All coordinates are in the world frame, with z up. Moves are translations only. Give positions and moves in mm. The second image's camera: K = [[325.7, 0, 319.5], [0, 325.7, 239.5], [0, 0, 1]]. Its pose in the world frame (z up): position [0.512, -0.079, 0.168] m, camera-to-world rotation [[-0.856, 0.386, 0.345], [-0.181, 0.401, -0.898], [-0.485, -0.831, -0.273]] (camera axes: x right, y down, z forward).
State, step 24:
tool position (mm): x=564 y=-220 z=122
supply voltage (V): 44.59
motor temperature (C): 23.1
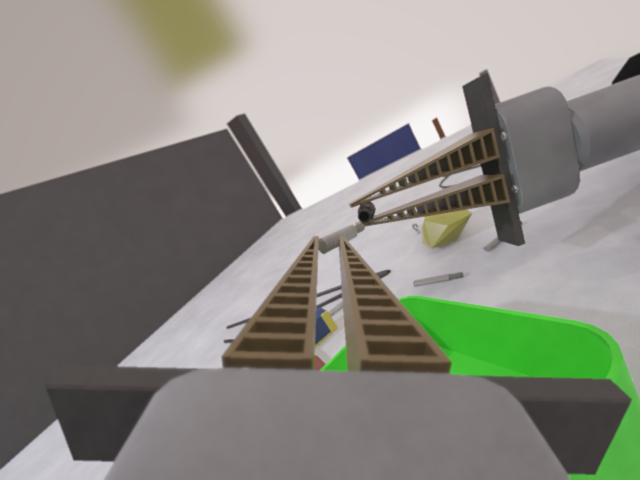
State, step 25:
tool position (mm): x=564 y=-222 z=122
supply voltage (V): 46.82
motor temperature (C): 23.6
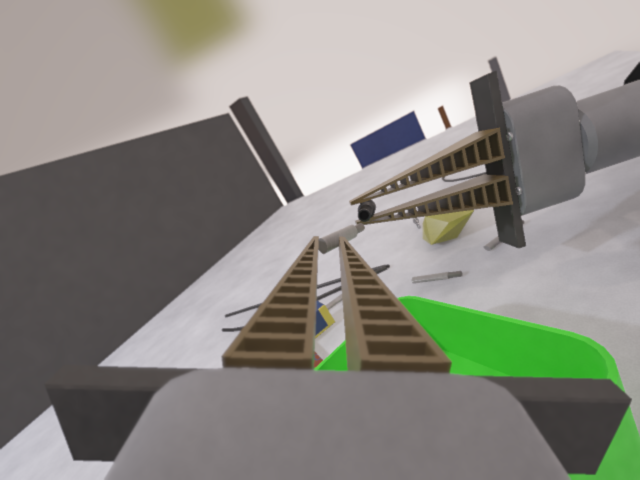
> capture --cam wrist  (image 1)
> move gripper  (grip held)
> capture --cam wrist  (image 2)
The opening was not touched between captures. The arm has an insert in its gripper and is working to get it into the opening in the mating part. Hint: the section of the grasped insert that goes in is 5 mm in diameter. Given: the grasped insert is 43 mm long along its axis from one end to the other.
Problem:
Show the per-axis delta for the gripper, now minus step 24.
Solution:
x=0 y=-2 z=0

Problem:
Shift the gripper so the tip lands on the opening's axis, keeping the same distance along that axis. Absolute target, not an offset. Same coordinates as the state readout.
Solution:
x=562 y=-222 z=126
